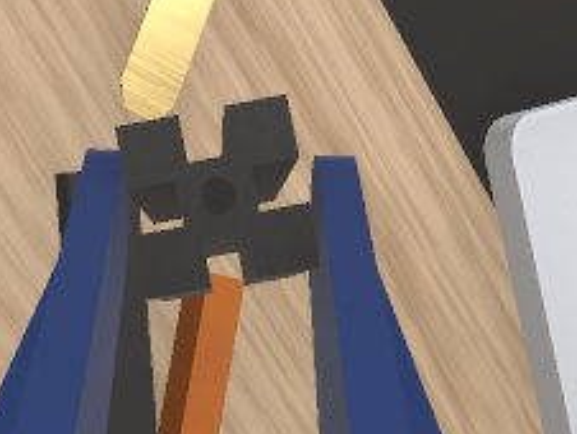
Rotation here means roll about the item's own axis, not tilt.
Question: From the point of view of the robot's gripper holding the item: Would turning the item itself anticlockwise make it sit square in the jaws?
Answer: No
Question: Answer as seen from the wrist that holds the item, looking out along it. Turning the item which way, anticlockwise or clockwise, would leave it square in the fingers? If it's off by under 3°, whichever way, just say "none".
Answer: Clockwise
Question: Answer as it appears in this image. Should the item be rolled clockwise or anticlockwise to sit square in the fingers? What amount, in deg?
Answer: 13° clockwise
